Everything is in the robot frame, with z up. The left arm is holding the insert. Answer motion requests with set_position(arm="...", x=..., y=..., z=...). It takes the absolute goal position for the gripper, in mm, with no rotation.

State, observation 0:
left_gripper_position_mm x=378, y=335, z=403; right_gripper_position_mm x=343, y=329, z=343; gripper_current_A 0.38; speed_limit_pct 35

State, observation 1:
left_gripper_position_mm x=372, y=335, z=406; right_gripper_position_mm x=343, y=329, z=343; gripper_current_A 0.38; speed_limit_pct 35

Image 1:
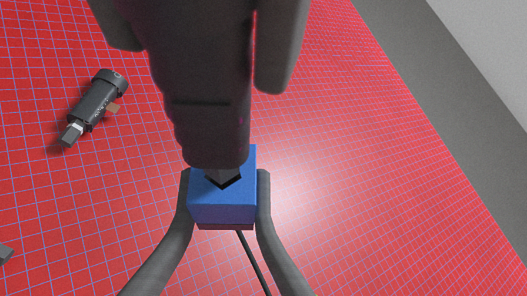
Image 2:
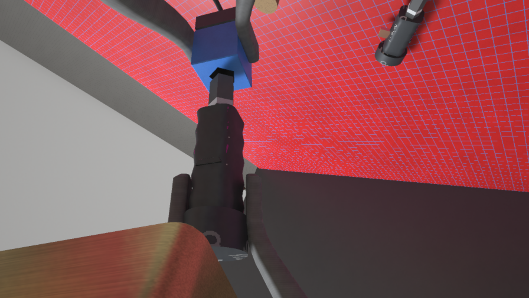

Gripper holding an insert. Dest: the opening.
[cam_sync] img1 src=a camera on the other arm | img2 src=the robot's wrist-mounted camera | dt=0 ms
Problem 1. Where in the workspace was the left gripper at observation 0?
x=378, y=335, z=403
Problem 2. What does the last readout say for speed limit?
35%
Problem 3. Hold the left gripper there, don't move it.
set_position(arm="left", x=372, y=335, z=406)
